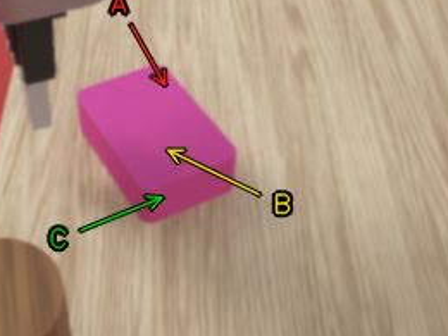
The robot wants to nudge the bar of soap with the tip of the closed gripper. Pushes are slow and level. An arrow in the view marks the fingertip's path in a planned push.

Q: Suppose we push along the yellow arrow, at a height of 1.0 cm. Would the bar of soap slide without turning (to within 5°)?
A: Yes.

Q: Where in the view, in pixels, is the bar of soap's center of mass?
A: (153, 138)

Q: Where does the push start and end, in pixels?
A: From (259, 194) to (168, 150)
